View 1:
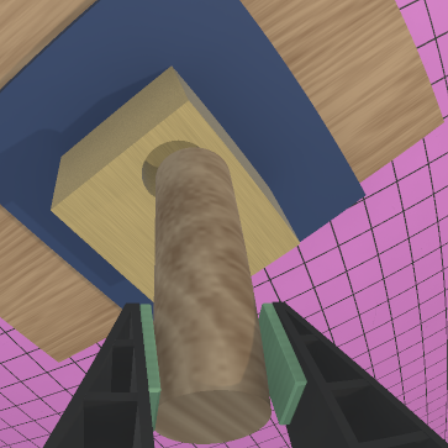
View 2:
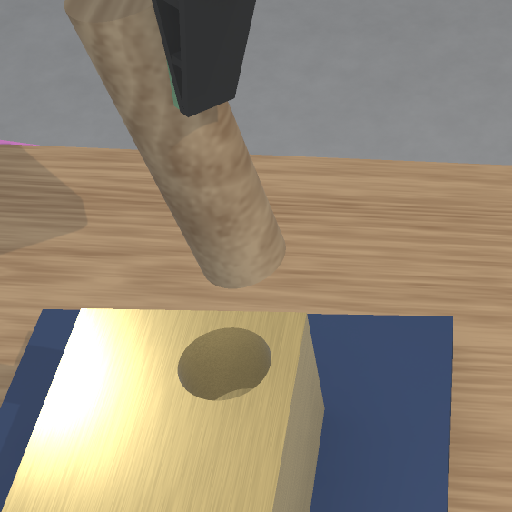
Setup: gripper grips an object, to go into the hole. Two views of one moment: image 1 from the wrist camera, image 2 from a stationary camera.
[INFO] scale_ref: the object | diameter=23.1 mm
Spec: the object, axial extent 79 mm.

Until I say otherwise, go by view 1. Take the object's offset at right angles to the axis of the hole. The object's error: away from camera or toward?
Toward the camera.

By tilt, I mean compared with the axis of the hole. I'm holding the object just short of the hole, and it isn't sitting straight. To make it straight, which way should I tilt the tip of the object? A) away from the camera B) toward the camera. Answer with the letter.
A

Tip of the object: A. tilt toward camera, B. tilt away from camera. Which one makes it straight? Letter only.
B

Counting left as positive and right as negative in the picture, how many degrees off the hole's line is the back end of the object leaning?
7°

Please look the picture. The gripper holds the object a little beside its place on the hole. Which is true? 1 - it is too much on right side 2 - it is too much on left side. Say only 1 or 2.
1

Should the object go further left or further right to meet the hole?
left
